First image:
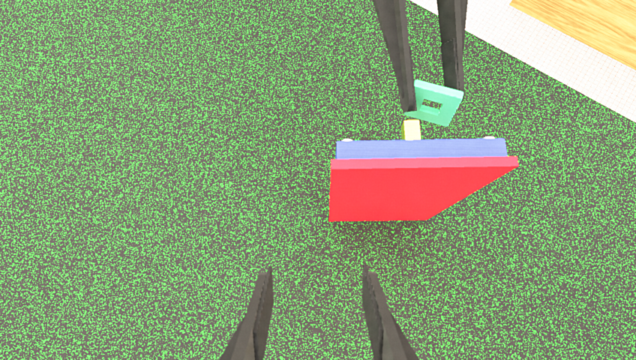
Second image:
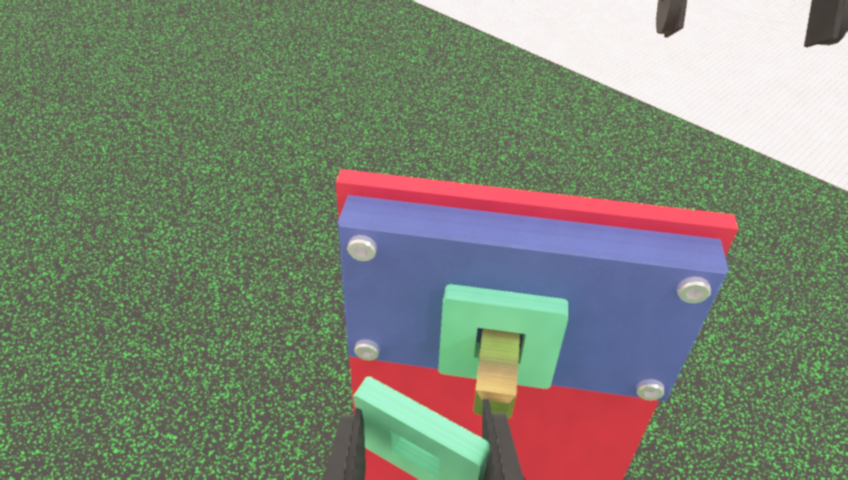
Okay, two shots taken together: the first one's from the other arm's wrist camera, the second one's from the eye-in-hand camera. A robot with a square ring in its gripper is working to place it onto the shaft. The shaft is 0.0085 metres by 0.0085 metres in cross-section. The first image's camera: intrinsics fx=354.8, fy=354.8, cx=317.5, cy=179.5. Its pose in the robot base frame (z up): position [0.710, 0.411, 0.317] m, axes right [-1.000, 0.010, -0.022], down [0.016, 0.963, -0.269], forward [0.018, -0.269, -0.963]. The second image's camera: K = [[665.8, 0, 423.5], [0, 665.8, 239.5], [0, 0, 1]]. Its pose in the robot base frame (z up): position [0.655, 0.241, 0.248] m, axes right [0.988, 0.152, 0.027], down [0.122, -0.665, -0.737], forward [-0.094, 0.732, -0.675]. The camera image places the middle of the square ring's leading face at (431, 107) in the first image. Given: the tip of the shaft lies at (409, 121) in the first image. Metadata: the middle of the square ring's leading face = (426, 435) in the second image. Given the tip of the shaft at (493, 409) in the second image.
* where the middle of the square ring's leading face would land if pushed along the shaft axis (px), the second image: (432, 399)
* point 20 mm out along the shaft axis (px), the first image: (406, 90)

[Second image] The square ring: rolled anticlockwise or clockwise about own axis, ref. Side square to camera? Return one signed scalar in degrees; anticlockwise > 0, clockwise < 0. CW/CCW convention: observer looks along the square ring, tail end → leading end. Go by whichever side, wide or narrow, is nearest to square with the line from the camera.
11

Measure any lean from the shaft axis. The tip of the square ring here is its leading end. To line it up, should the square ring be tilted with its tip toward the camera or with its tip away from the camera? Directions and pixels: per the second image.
Tilt it 10° with its tip away from the camera.

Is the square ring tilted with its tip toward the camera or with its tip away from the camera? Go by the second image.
It's tilted 10° with its tip toward the camera.
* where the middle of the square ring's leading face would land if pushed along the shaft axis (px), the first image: (432, 120)

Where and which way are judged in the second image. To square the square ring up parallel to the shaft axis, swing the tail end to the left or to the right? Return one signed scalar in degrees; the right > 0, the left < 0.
21
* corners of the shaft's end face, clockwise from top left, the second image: (481, 399), (508, 403), (505, 418), (478, 414)

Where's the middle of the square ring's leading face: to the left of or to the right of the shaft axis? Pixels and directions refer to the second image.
left

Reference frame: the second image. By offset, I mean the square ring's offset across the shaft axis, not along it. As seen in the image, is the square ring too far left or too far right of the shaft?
Too far left
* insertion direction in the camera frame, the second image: [0.15, -0.66, 0.73]
